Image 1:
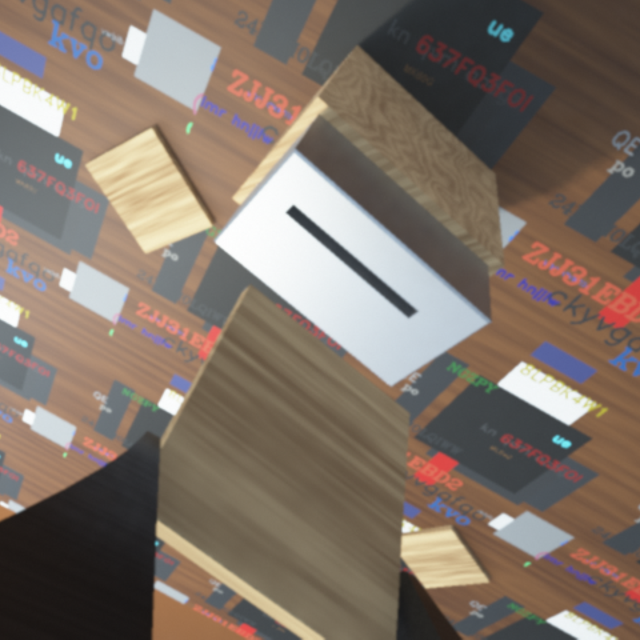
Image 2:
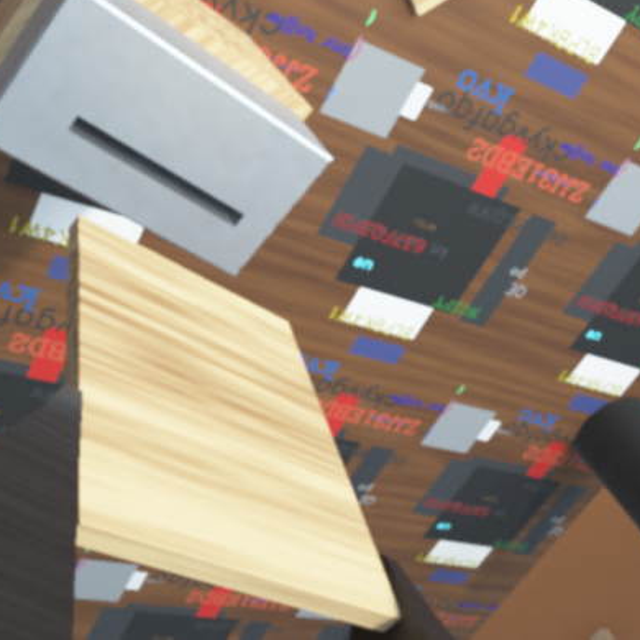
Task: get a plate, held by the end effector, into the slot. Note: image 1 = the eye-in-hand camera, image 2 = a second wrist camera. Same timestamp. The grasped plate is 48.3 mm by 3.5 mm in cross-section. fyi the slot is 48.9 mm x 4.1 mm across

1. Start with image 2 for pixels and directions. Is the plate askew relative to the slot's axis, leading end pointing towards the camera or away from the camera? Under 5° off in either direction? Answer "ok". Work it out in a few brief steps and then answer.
Leading end at (185, 278)
50 mm back along its center line: (238, 519)
If it were straight, that would be at (250, 506)
The difference has a component of 9.0 px away from the camera
At about 5.15 px/mm, that's 9.0 / 5.15 = 1.7 mm
Its rear end leans asin(1.7 / 50) = 2° that way, so its leading end points towards the camera
Answer: ok
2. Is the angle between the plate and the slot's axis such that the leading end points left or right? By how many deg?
right, 2°
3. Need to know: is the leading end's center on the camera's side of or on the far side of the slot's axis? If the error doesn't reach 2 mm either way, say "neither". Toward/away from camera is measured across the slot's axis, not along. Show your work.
Image 2: leading end at (185, 278), slot at (161, 175)
Image 1: leading end at (327, 353), slot at (352, 262)
Let g be the gap along the axis, d the offset away from image 2's camera, and s the offset to the right in image 2
s ≈ -1.1 mm
In image 2 it looks 19.7 mm out along the axis: 0.46 g + 0.89 d + 0.01 s = 19.7
In image 1 it looks 21.6 mm out along the axis: 0.53 g - 0.78 d + 0.32 s = 21.6
Solving: g = 42.0 mm, d = 0.4 mm
Answer: neither
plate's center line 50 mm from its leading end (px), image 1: (275, 549)
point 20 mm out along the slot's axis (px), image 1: (340, 301)
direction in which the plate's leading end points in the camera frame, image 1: [0.25, -0.49, 0.83]
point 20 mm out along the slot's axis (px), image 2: (173, 216)
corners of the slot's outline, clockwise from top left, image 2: (77, 115), (244, 214), (234, 227), (67, 129)
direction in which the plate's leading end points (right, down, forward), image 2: [-0.17, -0.50, 0.85]
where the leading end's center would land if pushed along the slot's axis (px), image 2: (157, 178)
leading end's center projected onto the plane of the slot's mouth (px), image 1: (356, 261)
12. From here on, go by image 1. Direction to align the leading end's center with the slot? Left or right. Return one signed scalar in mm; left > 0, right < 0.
+0.8
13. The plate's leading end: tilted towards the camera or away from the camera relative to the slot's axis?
away
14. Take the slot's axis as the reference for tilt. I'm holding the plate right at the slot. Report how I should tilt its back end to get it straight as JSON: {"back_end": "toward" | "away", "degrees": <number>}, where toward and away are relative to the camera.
{"back_end": "away", "degrees": 3}
